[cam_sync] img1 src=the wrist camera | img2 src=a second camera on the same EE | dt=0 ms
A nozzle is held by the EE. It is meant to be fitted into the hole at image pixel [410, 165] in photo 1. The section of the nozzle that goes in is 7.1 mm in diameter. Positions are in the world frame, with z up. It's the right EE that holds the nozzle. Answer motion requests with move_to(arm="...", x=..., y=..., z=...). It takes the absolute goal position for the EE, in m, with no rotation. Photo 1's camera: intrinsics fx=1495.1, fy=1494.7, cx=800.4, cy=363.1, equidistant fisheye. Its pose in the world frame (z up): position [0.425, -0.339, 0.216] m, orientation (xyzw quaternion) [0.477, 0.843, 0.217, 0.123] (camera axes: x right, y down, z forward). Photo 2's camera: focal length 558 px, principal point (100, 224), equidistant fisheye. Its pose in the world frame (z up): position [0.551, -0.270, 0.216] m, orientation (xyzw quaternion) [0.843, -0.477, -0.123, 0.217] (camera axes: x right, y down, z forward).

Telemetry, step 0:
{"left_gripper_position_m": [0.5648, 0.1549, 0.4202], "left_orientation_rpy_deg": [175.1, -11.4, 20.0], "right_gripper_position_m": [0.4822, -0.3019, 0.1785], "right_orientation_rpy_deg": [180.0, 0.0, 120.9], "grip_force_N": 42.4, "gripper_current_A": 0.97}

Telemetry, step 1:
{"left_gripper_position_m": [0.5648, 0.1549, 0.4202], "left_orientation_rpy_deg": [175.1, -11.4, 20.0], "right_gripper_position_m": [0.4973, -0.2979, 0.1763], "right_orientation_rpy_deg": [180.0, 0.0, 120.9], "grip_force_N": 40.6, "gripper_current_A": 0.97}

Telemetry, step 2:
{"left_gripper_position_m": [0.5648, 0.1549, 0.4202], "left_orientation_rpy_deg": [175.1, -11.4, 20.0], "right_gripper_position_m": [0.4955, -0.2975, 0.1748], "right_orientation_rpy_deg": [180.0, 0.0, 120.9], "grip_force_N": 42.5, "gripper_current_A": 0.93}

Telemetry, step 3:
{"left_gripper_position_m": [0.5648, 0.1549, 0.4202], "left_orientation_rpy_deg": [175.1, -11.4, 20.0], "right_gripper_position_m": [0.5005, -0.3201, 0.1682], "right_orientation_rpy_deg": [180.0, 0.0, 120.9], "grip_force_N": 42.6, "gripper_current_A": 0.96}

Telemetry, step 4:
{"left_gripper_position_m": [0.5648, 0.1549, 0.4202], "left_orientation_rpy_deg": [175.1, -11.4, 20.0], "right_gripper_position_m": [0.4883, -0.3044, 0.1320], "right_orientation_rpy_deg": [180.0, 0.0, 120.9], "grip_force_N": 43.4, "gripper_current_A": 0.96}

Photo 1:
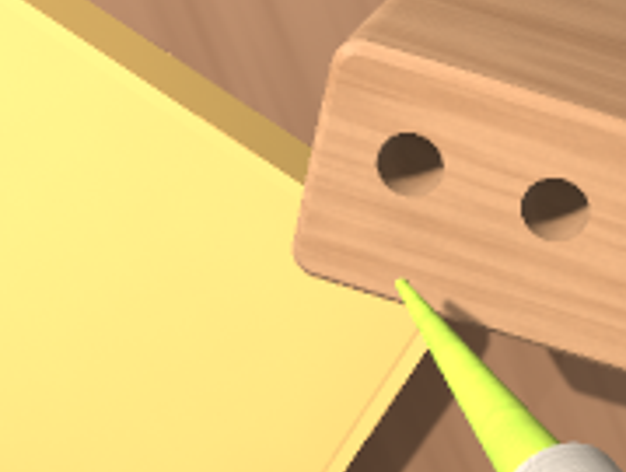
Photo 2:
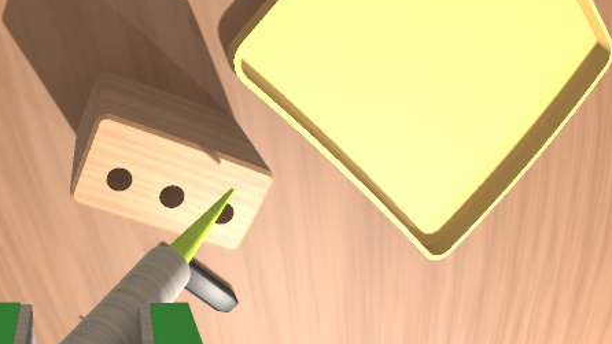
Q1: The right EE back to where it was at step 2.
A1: move_to(arm="right", x=0.4955, y=-0.2975, z=0.1748)
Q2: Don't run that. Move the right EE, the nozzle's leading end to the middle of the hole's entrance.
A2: move_to(arm="right", x=0.4779, y=-0.3099, z=0.1247)
